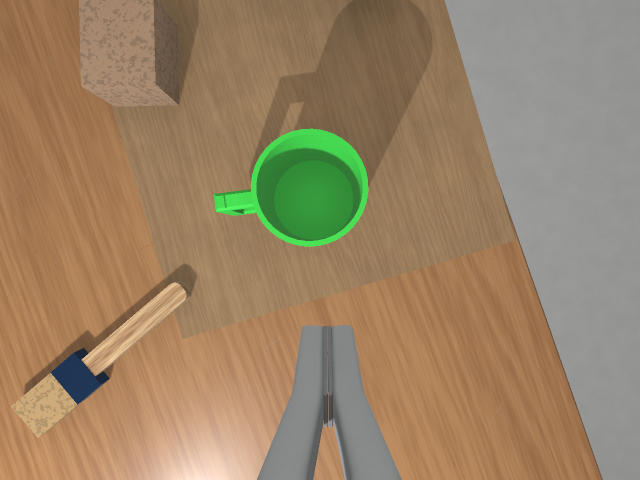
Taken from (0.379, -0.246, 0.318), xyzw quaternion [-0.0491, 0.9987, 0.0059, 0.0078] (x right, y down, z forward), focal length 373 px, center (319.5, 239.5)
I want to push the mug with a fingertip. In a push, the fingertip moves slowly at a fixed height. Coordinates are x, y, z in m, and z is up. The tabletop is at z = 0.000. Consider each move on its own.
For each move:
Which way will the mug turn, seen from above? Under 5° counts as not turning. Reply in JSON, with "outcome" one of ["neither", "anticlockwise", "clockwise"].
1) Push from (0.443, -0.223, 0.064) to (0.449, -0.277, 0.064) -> {"outcome": "clockwise"}
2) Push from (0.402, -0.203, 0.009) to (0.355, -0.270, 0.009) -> {"outcome": "anticlockwise"}
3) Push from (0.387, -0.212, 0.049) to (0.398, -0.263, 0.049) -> {"outcome": "neither"}
